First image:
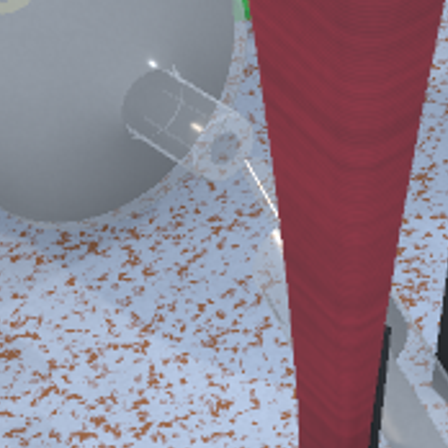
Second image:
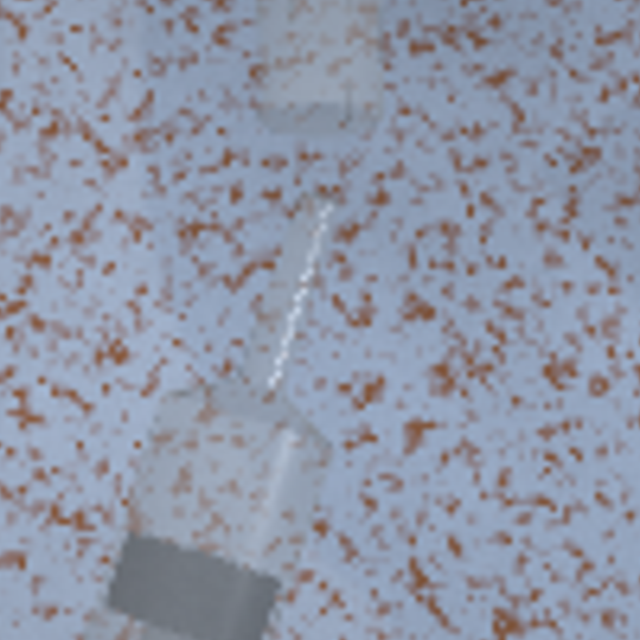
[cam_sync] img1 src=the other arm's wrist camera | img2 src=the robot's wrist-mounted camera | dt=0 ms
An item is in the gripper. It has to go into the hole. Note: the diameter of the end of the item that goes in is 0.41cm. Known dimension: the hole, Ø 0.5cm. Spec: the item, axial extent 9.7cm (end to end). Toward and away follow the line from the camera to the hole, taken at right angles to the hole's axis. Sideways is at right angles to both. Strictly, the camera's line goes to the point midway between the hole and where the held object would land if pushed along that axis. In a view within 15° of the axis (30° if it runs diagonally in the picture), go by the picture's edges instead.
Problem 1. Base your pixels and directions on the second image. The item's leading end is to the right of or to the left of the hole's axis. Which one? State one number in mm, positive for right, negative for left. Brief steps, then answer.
Leading end at (320, 197), hole at (321, 120)
Gap along the axis ≈ 6.6 mm
Pushed straight in, it lands at (319, 120)
Its miss has a component of 1.9 px left
Scale that way ≈ 12.13 px/mm
Offset = 1.9 / 12.13 = 0.2 mm
So: -0.2

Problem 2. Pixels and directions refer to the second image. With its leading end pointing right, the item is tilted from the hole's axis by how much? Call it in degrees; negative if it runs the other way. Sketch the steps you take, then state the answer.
Leading end at (320, 197)
30 mm back along its center line: (208, 547)
If it were straight, that would be at (323, 565)
The difference has a component of 116.7 px left
At about 12.45 px/mm, that's 116.7 / 12.45 = 9.4 mm
Its back end leans asin(9.4 / 30) = 18° that way, so its leading end points right
So: 18

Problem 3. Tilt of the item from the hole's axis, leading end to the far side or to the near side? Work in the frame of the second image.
near side

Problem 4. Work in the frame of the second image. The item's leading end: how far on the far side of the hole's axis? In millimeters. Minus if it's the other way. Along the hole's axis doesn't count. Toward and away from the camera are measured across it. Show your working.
The second image: leading end at (320, 197), hole at (321, 120)
The first image: leading end at (253, 166), hole at (225, 149)
Let g be the gap along the axis, d the offset away from the second image's camera, and s the offset to the right in the second image
s ≈ -0.2 mm
In the second image it looks 6.2 mm out along the axis: 0.95 g + 0.3 d = 6.2
In the first image it looks 0.0 mm across the axis (down is positive): 0.51 d - 0.86 s = 0.0
Solving: g = 6.6 mm, d = -0.3 mm
So: -0.3

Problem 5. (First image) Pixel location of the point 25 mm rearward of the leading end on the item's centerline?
(323, 285)

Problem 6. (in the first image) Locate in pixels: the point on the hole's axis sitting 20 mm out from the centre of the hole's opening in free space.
(316, 206)

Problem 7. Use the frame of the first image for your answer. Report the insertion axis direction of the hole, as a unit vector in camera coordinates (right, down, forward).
[-0.69, -0.39, 0.60]

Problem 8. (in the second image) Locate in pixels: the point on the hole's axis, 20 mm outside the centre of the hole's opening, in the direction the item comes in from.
(324, 359)

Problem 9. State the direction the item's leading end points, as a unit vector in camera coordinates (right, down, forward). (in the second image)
[0.31, -0.95, -0.05]

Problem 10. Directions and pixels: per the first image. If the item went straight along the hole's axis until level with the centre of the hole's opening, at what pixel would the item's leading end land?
(223, 148)
